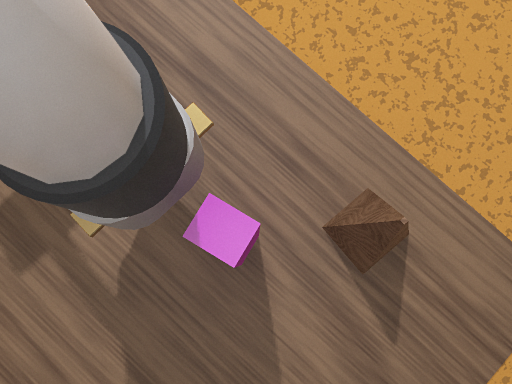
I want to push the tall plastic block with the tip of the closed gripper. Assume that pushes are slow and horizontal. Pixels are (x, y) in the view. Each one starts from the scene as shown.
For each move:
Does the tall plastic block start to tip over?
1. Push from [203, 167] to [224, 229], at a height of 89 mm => Yes
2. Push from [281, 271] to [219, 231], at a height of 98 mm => Yes
